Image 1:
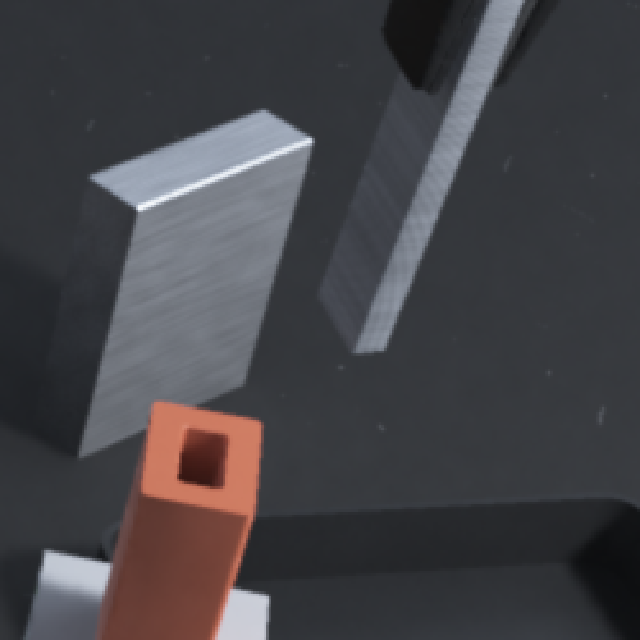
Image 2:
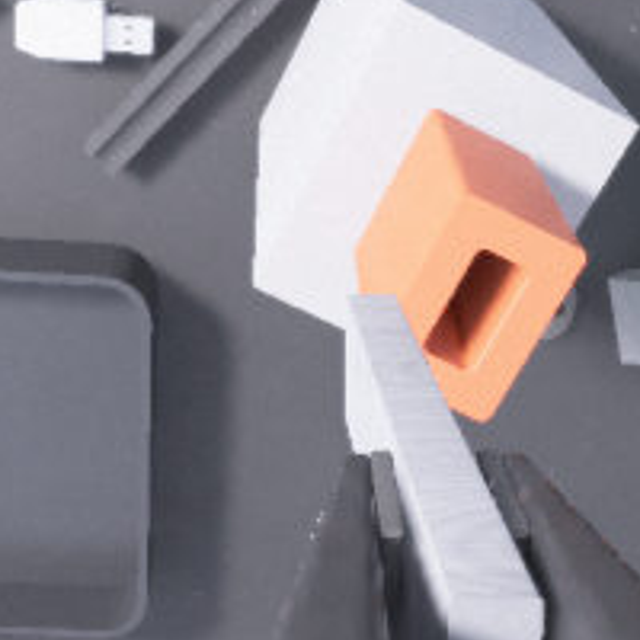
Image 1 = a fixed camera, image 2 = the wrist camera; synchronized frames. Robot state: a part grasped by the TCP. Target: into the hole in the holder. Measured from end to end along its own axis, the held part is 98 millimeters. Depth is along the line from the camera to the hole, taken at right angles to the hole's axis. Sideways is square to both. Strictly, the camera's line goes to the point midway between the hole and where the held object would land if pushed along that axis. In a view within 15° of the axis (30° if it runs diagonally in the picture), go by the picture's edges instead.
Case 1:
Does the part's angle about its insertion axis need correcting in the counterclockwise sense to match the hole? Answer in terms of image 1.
No.
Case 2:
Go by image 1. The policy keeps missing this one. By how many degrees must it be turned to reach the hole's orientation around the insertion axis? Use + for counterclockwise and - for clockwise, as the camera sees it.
-27°
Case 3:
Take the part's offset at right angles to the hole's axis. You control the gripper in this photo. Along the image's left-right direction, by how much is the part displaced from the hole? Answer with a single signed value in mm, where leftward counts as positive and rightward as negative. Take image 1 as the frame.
-19.4 mm
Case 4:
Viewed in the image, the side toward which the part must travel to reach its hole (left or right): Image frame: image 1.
Left
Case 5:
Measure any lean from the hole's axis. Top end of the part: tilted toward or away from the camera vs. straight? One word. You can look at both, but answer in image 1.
toward
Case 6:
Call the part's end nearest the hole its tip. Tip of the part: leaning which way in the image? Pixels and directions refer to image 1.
Left
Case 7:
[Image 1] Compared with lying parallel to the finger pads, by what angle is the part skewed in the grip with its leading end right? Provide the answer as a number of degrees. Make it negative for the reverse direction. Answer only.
3
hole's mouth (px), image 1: (202, 457)
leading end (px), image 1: (350, 321)
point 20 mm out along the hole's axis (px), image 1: (225, 375)
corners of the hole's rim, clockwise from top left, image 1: (183, 425), (228, 434), (222, 489), (176, 480)
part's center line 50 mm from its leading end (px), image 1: (431, 110)
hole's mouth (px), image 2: (475, 311)
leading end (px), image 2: (370, 356)
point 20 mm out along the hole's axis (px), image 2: (491, 361)
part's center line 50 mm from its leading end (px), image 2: (414, 483)
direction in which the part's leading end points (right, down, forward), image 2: [-0.06, -0.33, 0.94]
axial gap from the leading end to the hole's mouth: 0.0361 m
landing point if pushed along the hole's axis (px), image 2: (357, 265)
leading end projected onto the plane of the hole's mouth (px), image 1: (303, 472)
